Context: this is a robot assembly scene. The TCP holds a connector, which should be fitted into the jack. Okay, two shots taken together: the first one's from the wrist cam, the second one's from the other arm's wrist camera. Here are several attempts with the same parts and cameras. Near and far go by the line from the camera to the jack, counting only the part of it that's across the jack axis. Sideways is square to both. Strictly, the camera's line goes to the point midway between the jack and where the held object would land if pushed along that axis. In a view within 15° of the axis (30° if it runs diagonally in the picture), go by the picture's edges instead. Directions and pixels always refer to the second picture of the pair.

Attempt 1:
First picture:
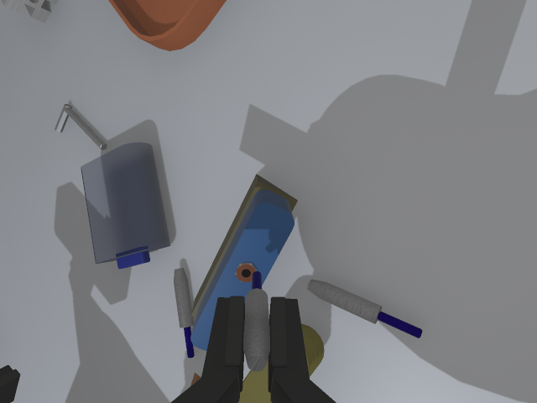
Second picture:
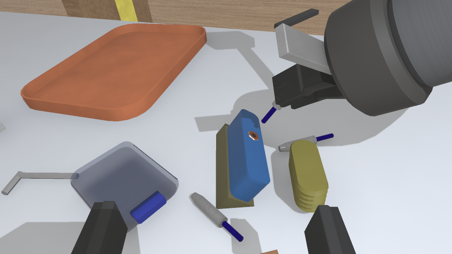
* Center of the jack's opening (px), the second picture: [253, 135]
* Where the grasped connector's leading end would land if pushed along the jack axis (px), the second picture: [255, 131]
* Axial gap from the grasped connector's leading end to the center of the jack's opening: 1.1 cm

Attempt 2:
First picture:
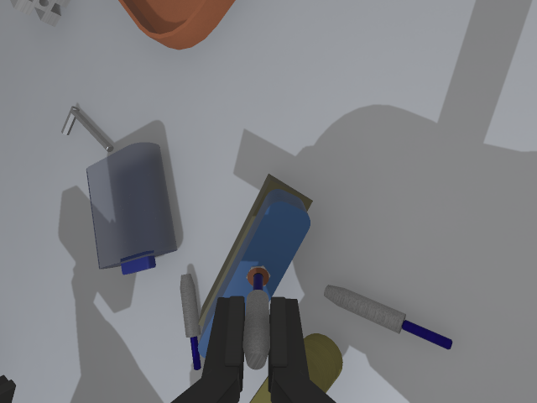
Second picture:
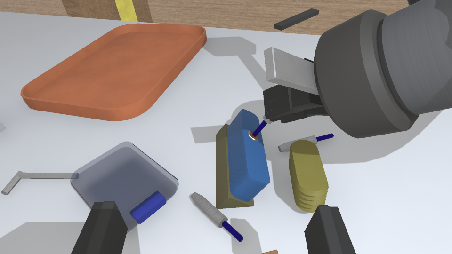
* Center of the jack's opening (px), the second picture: [253, 135]
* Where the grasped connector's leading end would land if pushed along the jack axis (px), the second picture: [253, 135]
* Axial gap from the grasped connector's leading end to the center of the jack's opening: 0.0 cm

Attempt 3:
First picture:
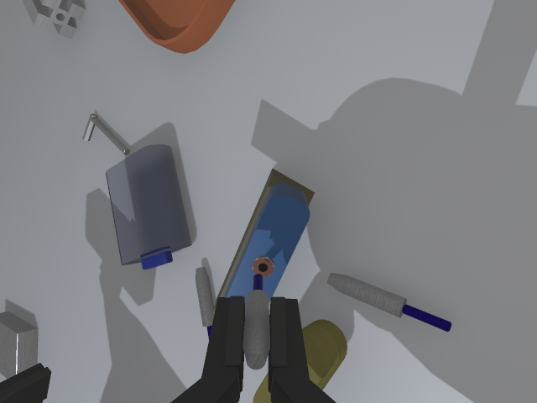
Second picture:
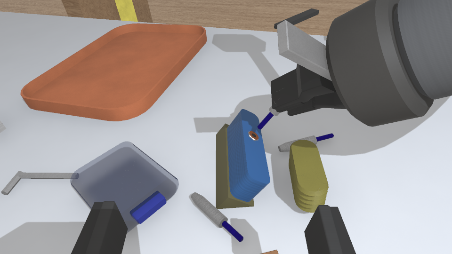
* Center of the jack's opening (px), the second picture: [253, 135]
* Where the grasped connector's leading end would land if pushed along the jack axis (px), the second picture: [252, 135]
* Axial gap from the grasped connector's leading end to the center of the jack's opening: 0.9 cm

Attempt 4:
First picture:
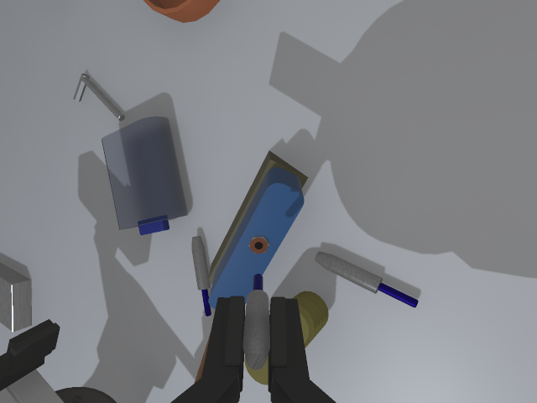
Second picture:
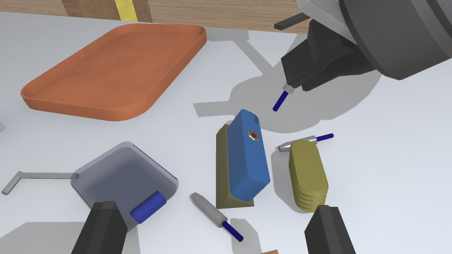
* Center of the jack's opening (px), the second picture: [253, 135]
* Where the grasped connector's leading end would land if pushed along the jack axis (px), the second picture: [253, 134]
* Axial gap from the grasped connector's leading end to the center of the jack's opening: 2.8 cm

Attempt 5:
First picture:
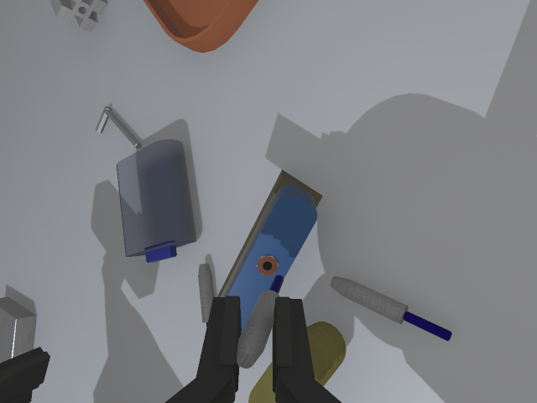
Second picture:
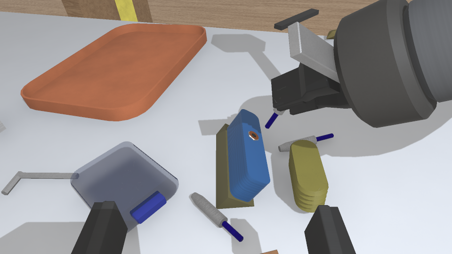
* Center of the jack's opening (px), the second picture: [253, 135]
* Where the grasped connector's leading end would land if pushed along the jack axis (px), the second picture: [259, 136]
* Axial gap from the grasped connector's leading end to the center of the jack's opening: 1.1 cm

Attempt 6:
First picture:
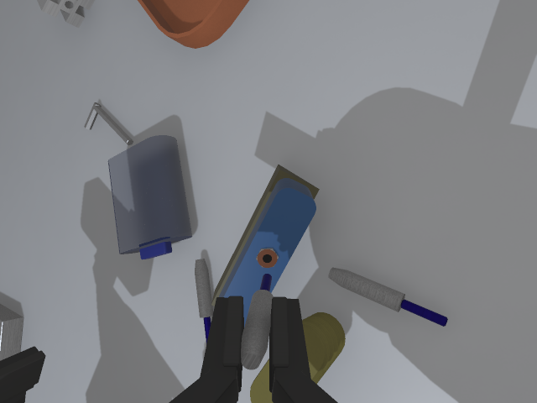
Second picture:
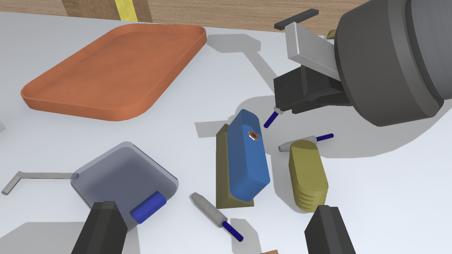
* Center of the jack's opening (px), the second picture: [253, 135]
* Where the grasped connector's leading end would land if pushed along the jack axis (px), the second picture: [255, 137]
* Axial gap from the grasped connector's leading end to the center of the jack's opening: 1.3 cm
